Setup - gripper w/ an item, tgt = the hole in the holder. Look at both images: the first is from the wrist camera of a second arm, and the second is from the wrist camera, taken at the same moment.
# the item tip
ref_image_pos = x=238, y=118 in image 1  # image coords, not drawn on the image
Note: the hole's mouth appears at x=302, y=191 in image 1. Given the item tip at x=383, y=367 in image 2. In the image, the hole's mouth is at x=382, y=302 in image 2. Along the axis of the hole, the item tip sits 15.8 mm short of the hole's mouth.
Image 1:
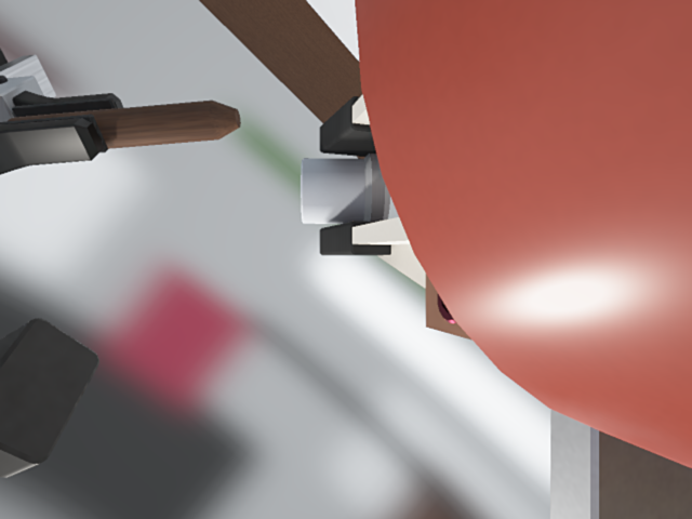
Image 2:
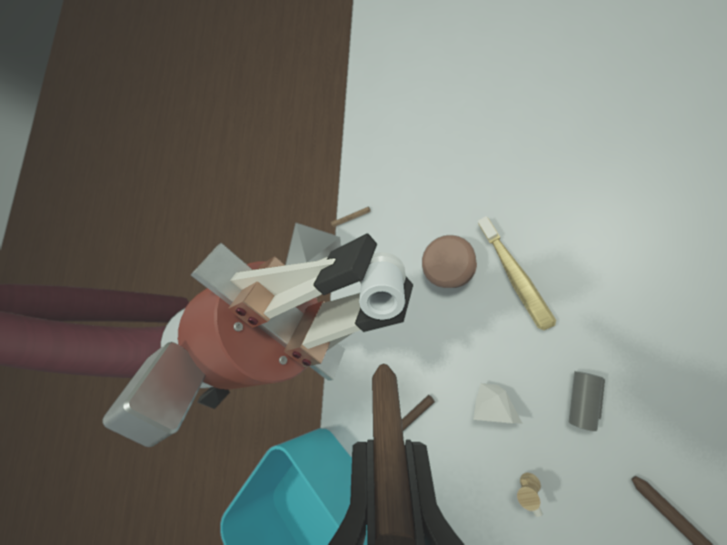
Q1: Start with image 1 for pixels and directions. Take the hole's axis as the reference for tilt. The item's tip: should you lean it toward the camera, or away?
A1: away
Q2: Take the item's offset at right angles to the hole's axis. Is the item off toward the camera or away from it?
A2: toward
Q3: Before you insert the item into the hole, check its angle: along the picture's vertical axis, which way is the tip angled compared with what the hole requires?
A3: Up
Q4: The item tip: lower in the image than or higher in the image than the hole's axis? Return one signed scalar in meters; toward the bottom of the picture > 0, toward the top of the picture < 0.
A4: -0.019
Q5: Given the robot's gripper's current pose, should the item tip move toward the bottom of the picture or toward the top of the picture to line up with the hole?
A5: Down
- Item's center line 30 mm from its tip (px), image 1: x=124, y=127
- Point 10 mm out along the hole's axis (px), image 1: x=267, y=190
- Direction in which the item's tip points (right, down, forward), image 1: [1.00, -0.07, -0.06]
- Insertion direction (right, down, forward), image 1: [1.00, 0.00, 0.05]
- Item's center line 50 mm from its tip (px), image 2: x=392, y=503
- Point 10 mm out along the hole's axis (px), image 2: x=382, y=319
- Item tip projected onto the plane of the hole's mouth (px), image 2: x=383, y=339
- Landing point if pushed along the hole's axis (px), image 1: x=300, y=119
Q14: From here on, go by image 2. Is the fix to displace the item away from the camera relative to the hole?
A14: No
